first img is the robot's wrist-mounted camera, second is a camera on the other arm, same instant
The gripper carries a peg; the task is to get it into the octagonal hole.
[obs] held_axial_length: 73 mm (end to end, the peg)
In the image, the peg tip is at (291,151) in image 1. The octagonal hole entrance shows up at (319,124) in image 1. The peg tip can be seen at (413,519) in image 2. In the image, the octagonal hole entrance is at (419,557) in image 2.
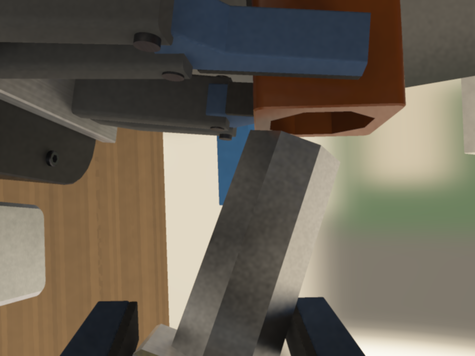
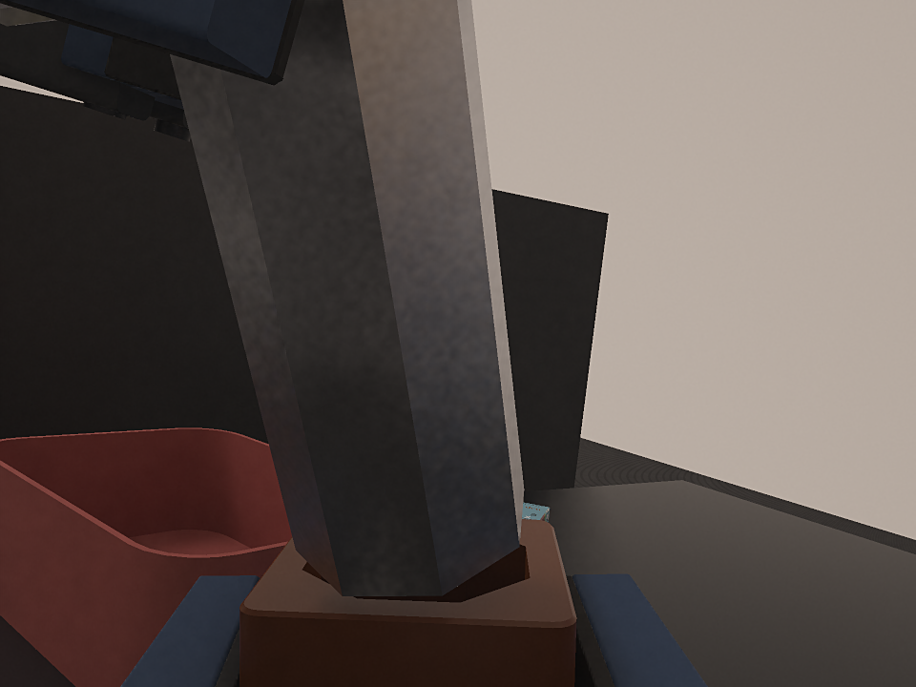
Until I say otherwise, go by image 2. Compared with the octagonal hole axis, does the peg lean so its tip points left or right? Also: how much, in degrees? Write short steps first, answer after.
Tip at (413,519)
30 mm back along its center line: (363,238)
If it were straight, that would be at (417,223)
The difference has a component of 50.2 px left
At about 10.73 px/mm, that's 50.2 / 10.73 = 4.7 mm
Its rear end leans asin(4.7 / 30) = 9° that way, so its tip points right
Final answer: 9 degrees right
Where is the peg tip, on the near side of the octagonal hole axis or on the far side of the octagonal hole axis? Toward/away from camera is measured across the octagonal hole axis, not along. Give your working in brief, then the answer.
Image 2: tip at (413,519), octagonal hole at (419,557)
Image 1: tip at (291,151), octagonal hole at (319,124)
Let g be the gap along the axis, d the offset away from image 2's camera, and s the offset to the right in image 2
s ≈ -0.7 mm
In image 2 it looks 3.8 mm out along the axis: 0.94 g + 0.34 d = 3.8
In image 1 it looks -6.9 mm across the axis (right is positive): 1.0 d - 0.06 s = -6.9
Solving: g = 6.6 mm, d = -6.9 mm
Final answer: Near side
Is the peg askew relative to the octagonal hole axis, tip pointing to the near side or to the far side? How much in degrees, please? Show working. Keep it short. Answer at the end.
If it were straight, the peg would be seen about 73° from end-on
It's seen about 54° from end-on
Its rear end leans 73 - 54 = 19° to the near side, so its tip points to the far side
Final answer: 19 degrees to the far side
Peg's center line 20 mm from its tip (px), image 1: (265,228)
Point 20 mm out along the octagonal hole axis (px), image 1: (322,206)
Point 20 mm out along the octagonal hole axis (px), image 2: (422,379)
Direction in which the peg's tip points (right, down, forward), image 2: [0.13, 0.91, 0.40]
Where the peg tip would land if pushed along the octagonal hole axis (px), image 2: (412,581)
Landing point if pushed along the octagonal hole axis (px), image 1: (290,124)
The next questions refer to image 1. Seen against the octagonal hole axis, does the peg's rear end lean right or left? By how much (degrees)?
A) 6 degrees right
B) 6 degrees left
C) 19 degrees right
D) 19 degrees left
D
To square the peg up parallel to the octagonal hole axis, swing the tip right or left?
Left
